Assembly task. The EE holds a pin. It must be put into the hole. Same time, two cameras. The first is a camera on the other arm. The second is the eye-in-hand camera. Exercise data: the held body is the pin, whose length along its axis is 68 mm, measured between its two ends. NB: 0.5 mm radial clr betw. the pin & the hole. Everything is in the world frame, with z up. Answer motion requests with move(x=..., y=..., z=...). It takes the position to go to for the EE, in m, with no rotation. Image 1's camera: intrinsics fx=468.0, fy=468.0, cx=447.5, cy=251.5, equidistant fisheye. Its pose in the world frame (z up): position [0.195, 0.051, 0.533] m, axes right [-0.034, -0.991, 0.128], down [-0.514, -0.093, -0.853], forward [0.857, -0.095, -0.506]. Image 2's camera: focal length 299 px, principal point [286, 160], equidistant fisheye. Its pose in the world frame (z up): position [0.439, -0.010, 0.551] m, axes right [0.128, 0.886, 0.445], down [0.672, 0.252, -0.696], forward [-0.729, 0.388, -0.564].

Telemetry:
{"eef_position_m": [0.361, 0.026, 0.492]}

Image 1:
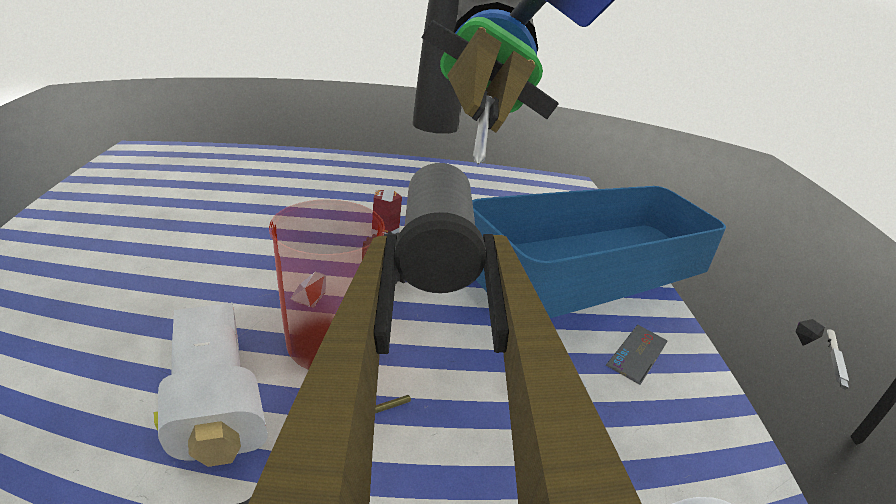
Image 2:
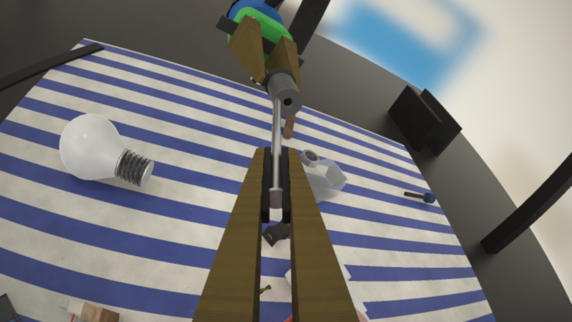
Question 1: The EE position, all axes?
[0.361, 0.026, 0.492]

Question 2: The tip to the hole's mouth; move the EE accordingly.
move(x=0.352, y=0.036, z=0.487)

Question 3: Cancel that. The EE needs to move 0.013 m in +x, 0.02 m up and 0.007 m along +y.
move(x=0.374, y=0.033, z=0.512)
